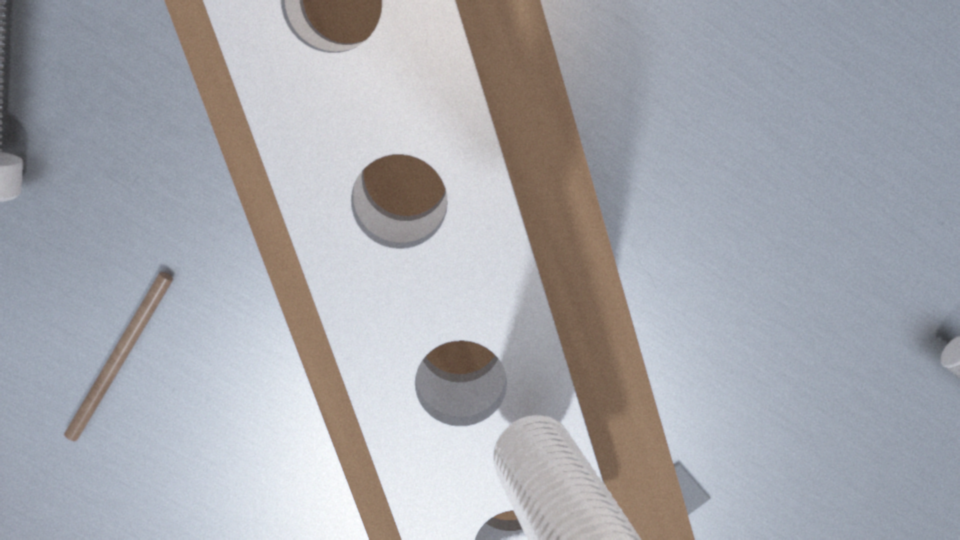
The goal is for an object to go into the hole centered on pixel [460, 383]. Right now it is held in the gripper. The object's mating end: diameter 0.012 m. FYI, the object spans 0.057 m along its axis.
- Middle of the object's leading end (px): (532, 452)
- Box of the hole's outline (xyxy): [414, 340, 506, 426]
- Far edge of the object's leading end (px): (535, 488)
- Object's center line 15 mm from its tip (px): (560, 501)
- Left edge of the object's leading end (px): (492, 459)
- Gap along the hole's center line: 7.3 mm
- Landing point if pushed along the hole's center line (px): (528, 431)
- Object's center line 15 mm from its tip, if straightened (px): (540, 501)
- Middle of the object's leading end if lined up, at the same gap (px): (461, 402)
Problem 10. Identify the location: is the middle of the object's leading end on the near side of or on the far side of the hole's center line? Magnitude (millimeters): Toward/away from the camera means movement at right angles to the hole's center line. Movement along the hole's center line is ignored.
8.5 mm to the far side
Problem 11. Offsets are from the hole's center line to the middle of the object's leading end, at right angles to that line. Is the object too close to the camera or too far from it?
Too far
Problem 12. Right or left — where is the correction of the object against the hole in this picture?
Left
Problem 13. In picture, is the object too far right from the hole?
Yes
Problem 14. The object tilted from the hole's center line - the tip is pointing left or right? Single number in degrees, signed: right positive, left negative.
-10
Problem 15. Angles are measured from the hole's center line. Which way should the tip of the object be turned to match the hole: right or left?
Right
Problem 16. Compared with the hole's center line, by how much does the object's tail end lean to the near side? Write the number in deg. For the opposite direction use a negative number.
-1
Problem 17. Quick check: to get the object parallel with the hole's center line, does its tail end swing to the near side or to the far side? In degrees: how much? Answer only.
1° to the near side
